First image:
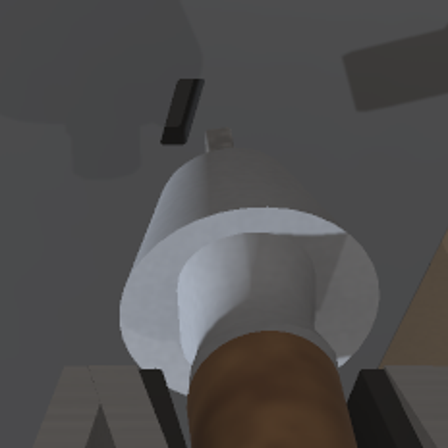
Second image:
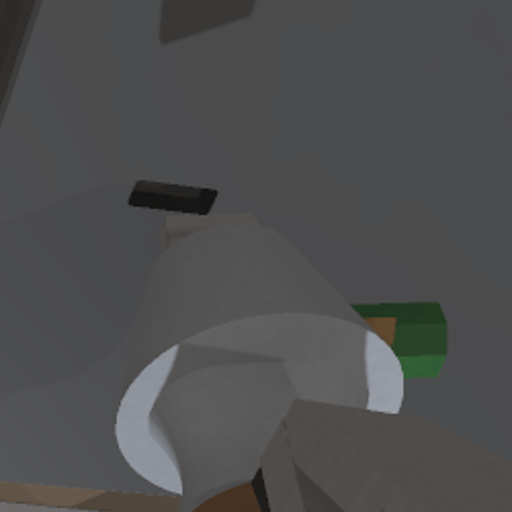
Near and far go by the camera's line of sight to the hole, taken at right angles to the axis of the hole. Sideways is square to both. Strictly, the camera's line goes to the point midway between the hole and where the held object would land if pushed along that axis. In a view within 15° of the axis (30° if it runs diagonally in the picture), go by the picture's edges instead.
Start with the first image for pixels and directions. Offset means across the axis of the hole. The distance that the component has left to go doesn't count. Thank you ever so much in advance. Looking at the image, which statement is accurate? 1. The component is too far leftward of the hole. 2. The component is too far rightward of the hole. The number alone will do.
2
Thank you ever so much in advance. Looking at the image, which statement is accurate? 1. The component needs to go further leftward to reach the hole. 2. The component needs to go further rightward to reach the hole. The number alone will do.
1
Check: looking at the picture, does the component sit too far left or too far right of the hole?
Too far right
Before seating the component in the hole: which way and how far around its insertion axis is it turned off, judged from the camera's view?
counterclockwise 15°
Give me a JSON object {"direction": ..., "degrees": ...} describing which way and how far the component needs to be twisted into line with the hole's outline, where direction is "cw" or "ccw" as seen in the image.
{"direction": "cw", "degrees": 15}
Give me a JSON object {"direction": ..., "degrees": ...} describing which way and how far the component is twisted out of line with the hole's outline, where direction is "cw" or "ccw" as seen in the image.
{"direction": "ccw", "degrees": 15}
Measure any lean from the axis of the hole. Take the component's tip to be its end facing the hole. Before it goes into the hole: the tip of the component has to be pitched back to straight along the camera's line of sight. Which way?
Toward the lens
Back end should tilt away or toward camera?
away
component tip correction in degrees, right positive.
-5
